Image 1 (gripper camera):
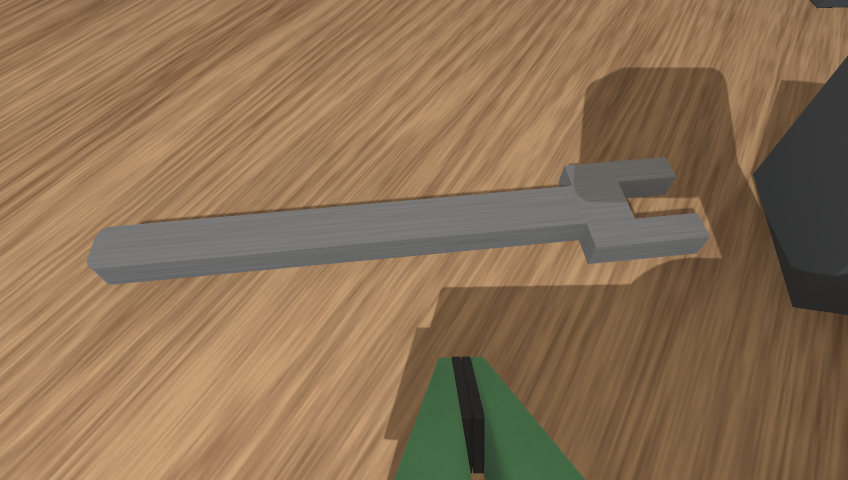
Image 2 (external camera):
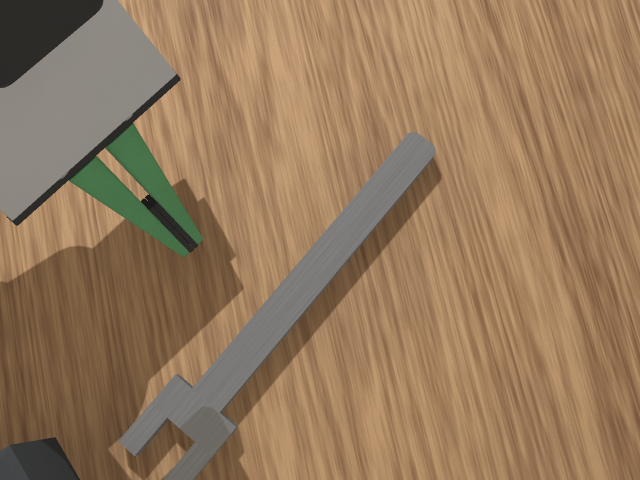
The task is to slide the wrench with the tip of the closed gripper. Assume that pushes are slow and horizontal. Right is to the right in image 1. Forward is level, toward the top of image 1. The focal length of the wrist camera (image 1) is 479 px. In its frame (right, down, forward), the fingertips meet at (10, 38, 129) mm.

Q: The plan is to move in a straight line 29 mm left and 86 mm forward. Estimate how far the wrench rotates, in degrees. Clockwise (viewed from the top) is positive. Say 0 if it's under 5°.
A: 20

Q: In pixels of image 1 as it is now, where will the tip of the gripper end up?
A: (373, 153)
